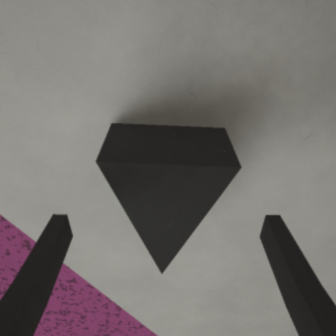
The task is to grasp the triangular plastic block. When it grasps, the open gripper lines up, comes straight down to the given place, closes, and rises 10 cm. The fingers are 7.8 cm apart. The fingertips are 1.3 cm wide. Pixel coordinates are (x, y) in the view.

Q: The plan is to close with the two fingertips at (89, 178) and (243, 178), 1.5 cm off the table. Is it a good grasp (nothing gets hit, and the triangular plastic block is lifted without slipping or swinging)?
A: Yes.
